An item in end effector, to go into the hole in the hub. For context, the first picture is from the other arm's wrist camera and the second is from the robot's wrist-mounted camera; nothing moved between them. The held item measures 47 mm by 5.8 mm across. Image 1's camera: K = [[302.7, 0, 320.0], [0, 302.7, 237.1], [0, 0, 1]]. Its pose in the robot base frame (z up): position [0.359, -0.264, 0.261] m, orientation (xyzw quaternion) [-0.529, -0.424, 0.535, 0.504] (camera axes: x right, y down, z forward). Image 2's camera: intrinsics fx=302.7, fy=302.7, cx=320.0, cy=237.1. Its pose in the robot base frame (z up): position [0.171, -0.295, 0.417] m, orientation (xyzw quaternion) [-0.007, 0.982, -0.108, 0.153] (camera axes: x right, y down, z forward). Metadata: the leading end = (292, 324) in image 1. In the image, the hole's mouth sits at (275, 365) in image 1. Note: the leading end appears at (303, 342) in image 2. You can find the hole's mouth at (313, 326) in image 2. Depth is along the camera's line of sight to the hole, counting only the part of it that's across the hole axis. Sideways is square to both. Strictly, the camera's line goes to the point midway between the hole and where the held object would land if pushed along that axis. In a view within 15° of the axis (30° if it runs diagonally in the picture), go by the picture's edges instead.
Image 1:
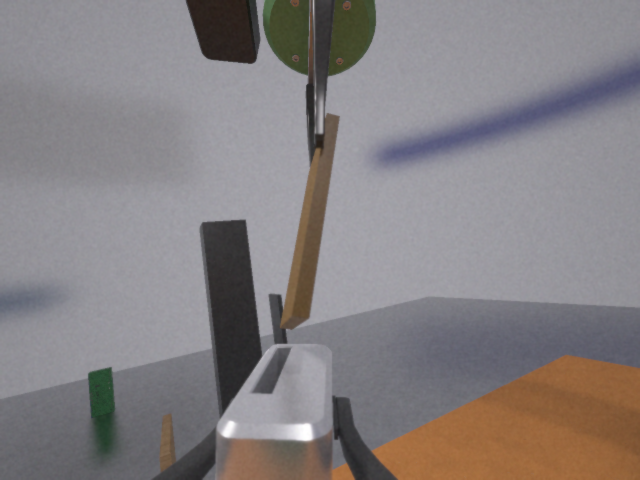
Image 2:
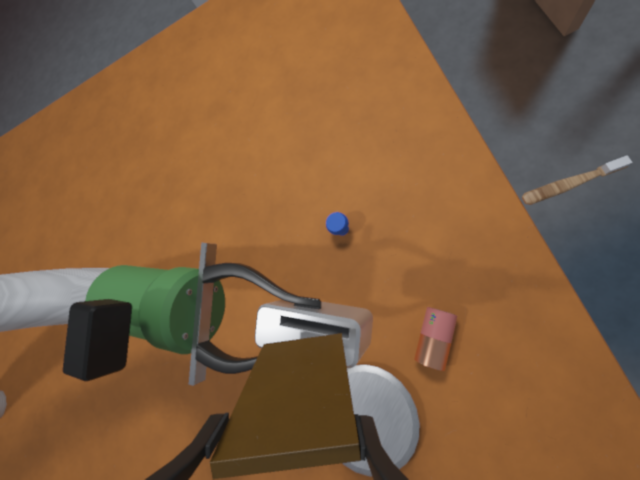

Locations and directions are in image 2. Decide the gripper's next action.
Tilt the item's back end 18 deg up in the image and 11 deg farther from the camera, pivoting on its leading end. Twist it 12 deg clockwise, as seen from its back end. Shift the item 5.2 mm up in the image and 3.7 mm closer to the camera. Then guide it straight in.
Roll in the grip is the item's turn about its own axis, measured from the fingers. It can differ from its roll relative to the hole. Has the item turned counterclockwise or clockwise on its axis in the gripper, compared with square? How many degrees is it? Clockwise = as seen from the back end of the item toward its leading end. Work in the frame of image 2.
counterclockwise, 8 deg
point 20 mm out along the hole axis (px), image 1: (275, 313)
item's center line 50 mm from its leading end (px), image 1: (311, 212)
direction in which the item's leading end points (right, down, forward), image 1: [-0.14, 0.91, -0.39]
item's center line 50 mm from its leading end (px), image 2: (295, 392)
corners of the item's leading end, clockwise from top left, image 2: (263, 343), (341, 333), (343, 342), (265, 352)
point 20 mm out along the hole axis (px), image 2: (300, 333)
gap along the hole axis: 15.7 mm
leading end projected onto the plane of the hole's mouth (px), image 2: (312, 336)
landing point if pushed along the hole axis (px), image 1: (291, 365)
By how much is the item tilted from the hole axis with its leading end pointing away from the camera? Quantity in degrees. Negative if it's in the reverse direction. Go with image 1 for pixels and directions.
-19
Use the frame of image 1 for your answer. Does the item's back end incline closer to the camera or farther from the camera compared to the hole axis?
farther
